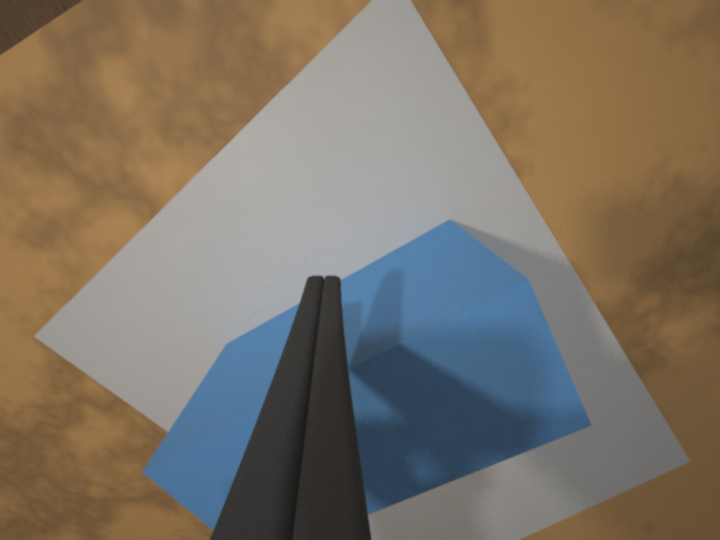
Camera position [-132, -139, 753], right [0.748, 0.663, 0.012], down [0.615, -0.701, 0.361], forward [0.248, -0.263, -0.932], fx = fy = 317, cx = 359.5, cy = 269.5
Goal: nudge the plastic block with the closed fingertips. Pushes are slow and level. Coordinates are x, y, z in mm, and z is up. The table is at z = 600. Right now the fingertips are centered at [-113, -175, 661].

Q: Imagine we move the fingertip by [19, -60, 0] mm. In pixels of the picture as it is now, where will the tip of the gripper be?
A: [263, 420]

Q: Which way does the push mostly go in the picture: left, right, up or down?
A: down

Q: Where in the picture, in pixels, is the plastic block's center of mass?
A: [360, 373]

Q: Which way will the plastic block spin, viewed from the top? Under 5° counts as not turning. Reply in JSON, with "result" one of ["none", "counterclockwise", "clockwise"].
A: {"result": "counterclockwise"}

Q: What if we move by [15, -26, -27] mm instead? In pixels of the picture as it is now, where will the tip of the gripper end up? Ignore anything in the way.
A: [320, 319]

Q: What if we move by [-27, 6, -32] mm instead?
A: [287, 195]

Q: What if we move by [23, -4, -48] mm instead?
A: [366, 277]
